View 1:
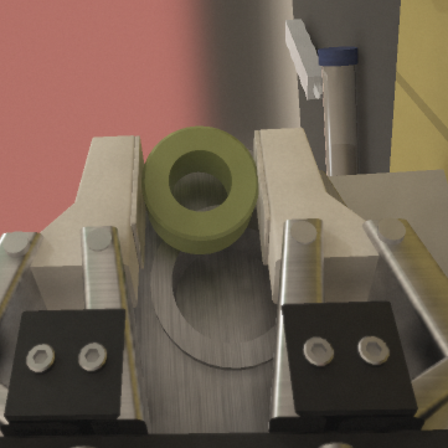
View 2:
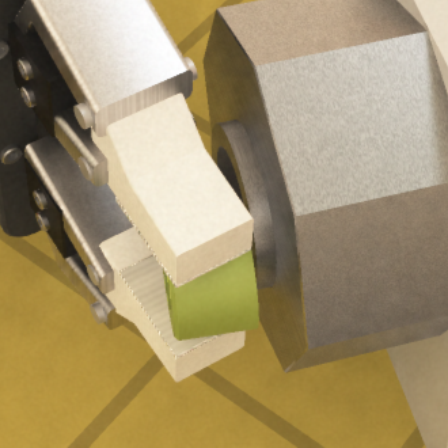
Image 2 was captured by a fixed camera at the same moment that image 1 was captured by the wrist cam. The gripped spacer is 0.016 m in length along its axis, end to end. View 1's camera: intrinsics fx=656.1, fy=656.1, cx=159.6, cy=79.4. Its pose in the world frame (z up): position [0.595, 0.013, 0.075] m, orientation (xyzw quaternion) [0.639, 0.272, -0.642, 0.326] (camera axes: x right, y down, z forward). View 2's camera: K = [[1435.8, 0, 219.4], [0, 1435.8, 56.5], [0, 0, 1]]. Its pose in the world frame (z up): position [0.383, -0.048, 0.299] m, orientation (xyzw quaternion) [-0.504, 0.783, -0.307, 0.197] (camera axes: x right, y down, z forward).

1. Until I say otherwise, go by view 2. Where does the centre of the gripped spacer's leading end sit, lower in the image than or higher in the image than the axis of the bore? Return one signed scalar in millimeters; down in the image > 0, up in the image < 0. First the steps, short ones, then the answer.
Leading end at (247, 264), bore at (233, 206)
Gap along the axis ≈ 2.2 mm
Pushed straight in, it lands at (258, 262)
Its miss has a component of 59.6 px down in the image
Scale that way ≈ 5.18 px/mm
Offset = 59.6 / 5.18 = 11.5 mm
Final answer: 11.5
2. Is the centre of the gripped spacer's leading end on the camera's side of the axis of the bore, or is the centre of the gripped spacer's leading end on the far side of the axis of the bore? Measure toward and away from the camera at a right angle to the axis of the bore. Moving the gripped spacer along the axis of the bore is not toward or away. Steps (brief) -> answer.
View 2: leading end at (247, 264), bore at (233, 206)
View 1: leading end at (199, 199), bore at (230, 281)
Let g be the gap along the axis, d the offset away from view 2's camera, and s the offset downward in view 2
s ≈ 11.5 mm
In view 2 it looks -0.3 mm out along the axis: 0.99 g + 0.17 d = -0.3
In view 1 it looks -8.8 mm across the axis (right is positive): 0.92 d + 0.39 s = -8.8
Solving: g = 2.2 mm, d = -14.4 mm
Final answer: Camera's side
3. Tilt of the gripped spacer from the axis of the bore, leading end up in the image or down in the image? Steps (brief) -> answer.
Leading end at (247, 264)
10 mm back along its center line: (195, 272)
If it were straight, that would be at (196, 276)
The difference has a component of 3.8 px up in the image
At about 5.37 px/mm, that's 3.8 / 5.37 = 0.7 mm
Its back end leans asin(0.7 / 10) = 4° that way, so its leading end points down in the image
Final answer: Down
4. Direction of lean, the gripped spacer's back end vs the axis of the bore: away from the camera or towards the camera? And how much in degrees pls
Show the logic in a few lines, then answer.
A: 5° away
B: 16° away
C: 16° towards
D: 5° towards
If it were straight, the gripped spacer would be seen about 80° from end-on
It's seen about 85° from end-on
Its back end leans 85 - 80 = 5° away from the camera, so its leading end points towards the camera
Final answer: A
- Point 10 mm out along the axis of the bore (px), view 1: (231, 268)
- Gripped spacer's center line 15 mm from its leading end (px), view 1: (200, 181)
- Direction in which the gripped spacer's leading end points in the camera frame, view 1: [0.04, 0.42, 0.91]
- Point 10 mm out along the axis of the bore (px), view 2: (184, 217)
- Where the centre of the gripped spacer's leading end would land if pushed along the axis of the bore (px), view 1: (199, 203)
